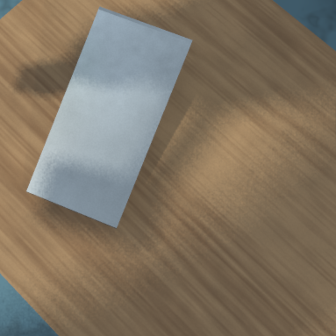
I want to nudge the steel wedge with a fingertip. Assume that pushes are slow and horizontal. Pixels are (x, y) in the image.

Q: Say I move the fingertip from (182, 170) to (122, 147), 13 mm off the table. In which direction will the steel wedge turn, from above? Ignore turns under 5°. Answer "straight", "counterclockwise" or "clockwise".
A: clockwise
